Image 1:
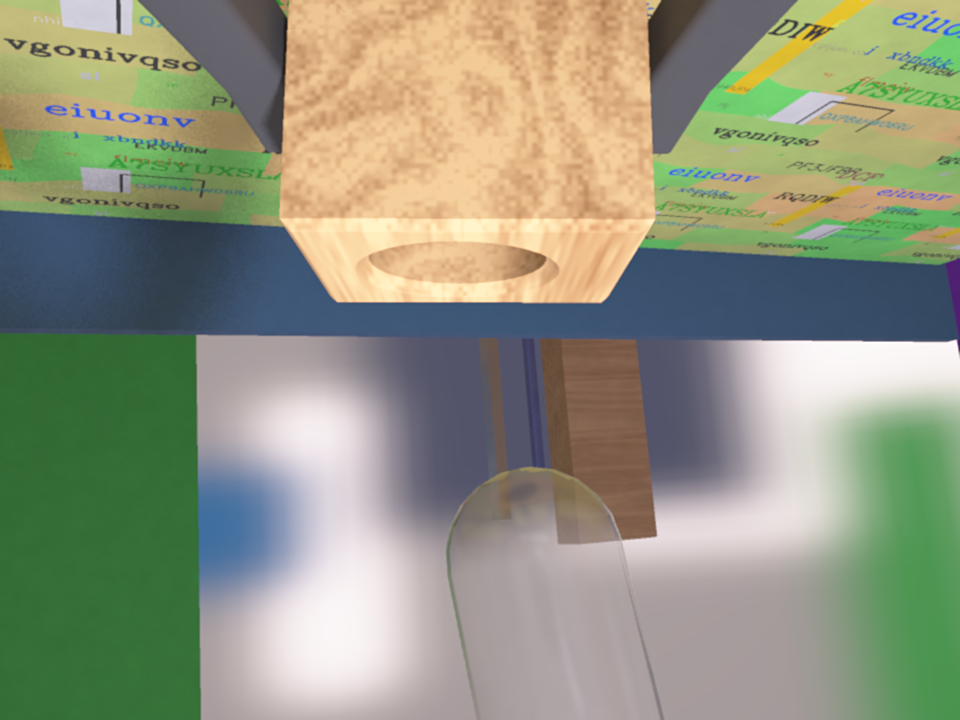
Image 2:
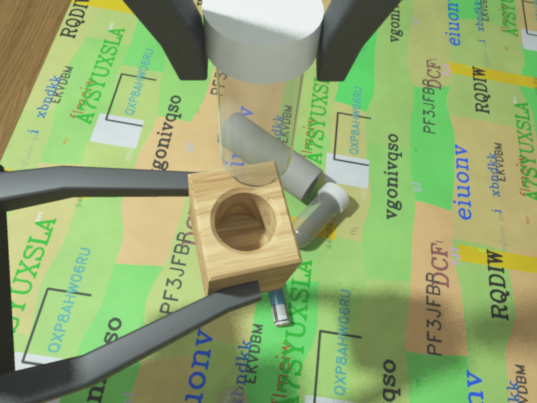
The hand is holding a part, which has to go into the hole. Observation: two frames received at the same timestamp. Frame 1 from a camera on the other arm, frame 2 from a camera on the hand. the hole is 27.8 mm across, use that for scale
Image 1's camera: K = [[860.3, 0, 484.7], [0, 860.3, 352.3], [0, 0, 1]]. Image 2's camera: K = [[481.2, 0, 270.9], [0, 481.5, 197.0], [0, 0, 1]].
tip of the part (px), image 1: [514, 470]
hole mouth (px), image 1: [457, 272]
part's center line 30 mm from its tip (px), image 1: [559, 673]
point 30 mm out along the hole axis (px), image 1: [456, 466]
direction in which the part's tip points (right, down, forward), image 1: [-0.21, -0.95, 0.21]
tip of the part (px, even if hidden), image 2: [255, 172]
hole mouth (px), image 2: [246, 219]
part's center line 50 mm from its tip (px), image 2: [260, 74]
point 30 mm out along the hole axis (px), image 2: [253, 194]
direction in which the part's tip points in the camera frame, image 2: [-0.06, 0.55, 0.83]
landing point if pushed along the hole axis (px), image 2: [248, 200]
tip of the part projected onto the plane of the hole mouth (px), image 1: [513, 277]
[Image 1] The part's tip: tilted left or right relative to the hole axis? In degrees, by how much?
left, 12°
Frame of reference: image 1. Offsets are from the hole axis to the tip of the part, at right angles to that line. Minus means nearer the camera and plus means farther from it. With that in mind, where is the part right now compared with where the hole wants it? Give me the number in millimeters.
+3.0 mm
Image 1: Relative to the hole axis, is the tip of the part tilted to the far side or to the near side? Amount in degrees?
far side, 2°
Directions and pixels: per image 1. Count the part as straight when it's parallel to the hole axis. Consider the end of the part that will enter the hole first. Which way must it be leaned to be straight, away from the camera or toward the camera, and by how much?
Toward the camera, 2°
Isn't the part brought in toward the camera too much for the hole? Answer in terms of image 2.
No
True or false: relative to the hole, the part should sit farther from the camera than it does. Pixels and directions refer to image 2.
False
